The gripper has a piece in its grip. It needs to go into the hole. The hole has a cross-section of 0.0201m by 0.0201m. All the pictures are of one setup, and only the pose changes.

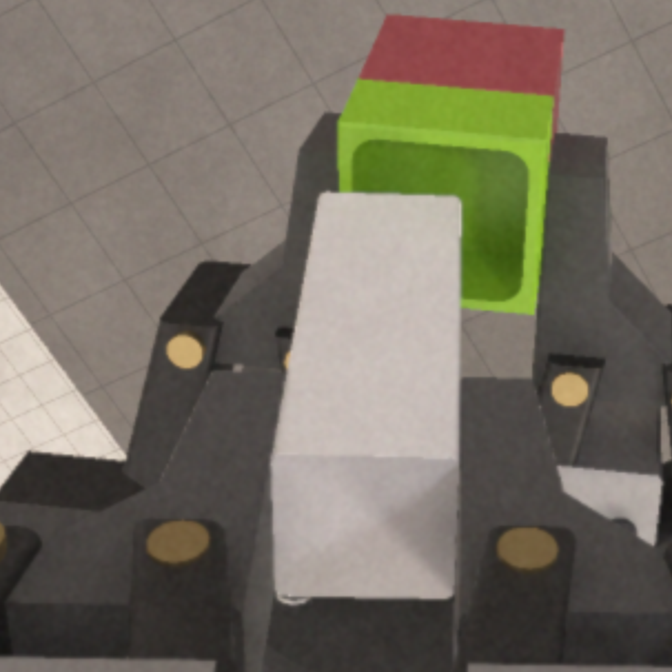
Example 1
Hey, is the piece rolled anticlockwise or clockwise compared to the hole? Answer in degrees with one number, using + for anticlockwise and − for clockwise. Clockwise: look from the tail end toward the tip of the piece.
0.0
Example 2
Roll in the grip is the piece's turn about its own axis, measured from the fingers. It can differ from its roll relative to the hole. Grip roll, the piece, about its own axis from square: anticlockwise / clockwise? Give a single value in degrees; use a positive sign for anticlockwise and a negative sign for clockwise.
0.0
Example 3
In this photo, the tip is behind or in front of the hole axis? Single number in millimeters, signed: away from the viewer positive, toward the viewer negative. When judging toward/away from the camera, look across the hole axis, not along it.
5.0
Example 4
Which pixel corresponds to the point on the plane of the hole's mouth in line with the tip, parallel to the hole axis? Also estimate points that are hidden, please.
[391, 246]
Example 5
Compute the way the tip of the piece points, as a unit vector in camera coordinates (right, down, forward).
[-0.03, -0.47, 0.88]

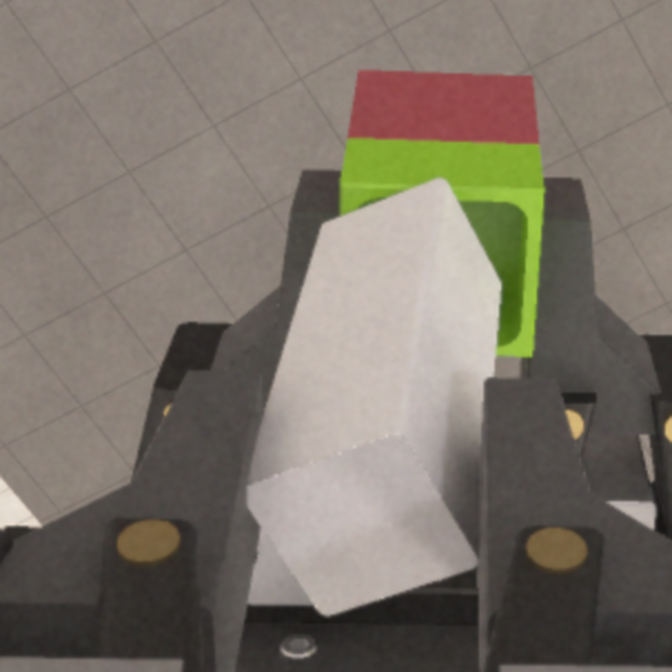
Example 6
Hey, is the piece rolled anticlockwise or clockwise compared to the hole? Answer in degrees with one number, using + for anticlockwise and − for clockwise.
27.5
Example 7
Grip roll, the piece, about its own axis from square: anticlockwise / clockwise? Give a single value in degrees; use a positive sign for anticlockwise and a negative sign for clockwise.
27.5
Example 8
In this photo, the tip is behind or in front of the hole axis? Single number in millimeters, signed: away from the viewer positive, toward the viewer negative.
-3.6
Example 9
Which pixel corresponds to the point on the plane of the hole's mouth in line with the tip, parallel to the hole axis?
[412, 247]
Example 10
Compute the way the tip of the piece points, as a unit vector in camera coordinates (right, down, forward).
[0.03, -0.47, 0.88]
